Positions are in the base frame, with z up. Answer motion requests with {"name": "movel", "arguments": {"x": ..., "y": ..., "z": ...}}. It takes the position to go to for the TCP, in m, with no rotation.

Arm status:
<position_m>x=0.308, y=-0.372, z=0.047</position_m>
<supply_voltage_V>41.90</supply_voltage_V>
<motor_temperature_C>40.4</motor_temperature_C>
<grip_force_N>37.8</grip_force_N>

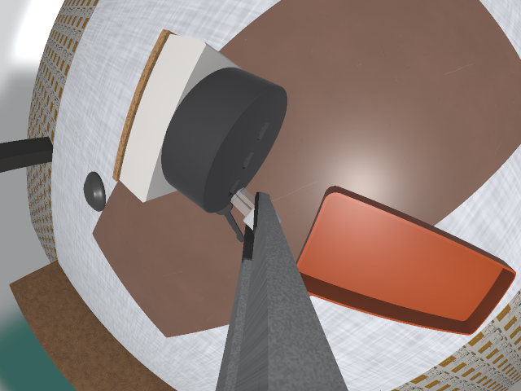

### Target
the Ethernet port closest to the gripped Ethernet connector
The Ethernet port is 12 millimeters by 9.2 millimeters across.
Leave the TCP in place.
{"name": "movel", "arguments": {"x": 0.308, "y": -0.372, "z": 0.047}}
